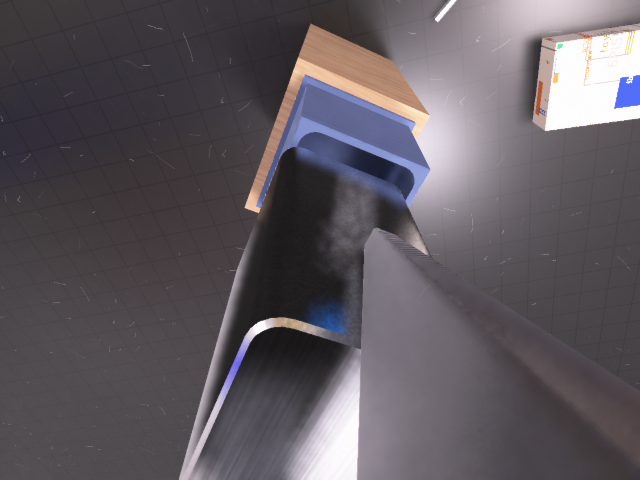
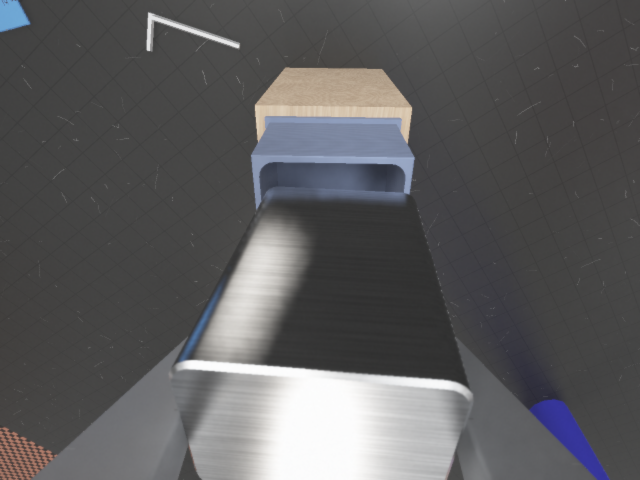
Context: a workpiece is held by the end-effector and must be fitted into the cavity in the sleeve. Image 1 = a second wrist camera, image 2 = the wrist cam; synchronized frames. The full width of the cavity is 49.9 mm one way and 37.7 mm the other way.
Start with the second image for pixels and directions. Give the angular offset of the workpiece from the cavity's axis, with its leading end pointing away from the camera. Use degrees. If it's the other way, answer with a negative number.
1

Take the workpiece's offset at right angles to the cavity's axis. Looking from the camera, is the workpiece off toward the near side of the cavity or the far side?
Far side

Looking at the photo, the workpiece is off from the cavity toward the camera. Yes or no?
No

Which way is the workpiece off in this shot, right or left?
It's off to the right.

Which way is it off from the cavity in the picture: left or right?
Right

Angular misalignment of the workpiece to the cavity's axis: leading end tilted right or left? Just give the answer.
right

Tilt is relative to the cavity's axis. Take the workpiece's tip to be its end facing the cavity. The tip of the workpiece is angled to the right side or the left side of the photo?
It is angled to the right side.
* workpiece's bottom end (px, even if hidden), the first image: x=315, y=236
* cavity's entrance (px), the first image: x=331, y=218
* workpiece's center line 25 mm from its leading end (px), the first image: x=316, y=284
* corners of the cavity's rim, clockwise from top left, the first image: x=304, y=126, x=421, y=173, x=352, y=292, x=252, y=258
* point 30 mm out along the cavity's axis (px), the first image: x=331, y=274
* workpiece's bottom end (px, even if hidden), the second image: x=337, y=238
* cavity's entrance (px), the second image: x=331, y=213
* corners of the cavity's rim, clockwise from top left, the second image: x=257, y=161, x=407, y=164, x=395, y=258, x=266, y=255
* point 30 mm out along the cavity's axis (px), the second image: x=330, y=260
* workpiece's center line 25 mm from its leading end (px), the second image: x=333, y=282
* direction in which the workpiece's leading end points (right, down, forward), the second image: [0.08, -0.52, 0.85]
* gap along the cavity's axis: 0.010 m
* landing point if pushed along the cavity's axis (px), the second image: x=337, y=224
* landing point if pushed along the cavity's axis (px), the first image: x=316, y=220
